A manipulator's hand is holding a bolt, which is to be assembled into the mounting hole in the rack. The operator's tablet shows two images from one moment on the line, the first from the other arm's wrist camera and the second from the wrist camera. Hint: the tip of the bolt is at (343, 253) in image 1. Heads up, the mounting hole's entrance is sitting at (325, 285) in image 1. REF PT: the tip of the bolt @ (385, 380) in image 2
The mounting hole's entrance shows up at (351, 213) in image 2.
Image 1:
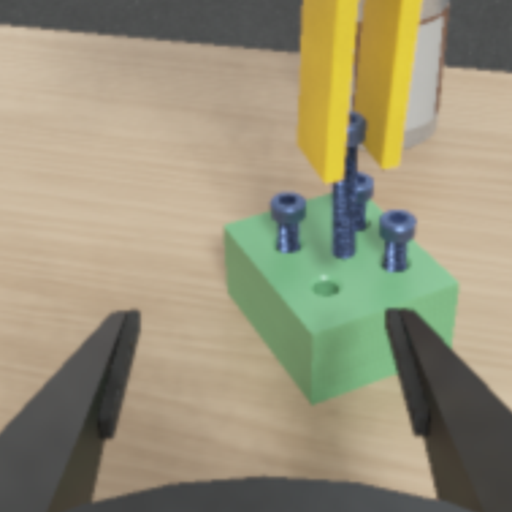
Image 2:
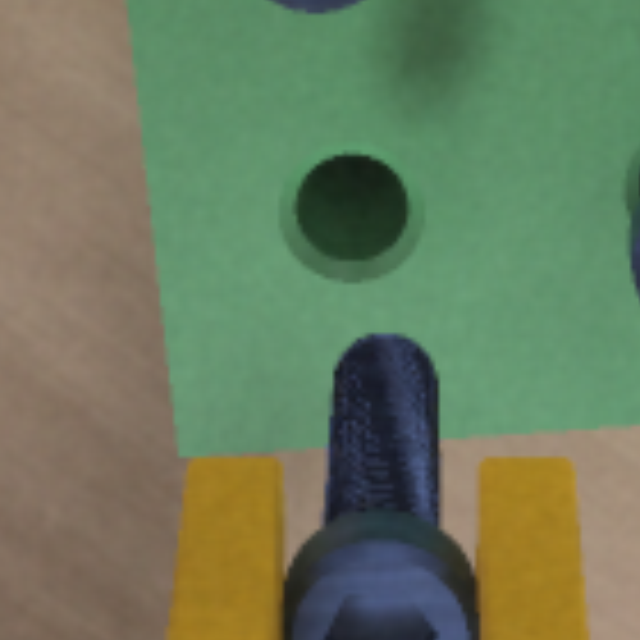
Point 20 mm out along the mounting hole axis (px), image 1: (326, 219)
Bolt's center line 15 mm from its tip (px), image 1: (344, 198)
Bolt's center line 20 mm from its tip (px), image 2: (382, 515)
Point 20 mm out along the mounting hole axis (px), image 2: (345, 335)
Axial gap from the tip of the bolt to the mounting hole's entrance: 13.0 mm
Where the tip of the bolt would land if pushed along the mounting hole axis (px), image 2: (386, 299)
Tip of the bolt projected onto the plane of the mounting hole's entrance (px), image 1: (342, 295)

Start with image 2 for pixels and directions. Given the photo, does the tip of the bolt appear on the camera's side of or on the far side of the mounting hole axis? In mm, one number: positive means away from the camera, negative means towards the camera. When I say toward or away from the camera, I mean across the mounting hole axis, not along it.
+5.3

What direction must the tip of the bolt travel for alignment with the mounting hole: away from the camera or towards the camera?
Towards

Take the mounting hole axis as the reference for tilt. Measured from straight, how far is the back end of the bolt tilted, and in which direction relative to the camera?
2°, toward the camera

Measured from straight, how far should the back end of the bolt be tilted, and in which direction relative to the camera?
2°, away from the camera

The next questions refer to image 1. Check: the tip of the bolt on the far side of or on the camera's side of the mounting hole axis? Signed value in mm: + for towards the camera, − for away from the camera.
+3.9

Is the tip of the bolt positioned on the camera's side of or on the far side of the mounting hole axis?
Camera's side

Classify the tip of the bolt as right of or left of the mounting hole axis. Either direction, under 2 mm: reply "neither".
Right

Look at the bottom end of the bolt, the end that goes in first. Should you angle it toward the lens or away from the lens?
away

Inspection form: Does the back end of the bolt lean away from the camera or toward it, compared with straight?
The back end leans 2° away from the camera.
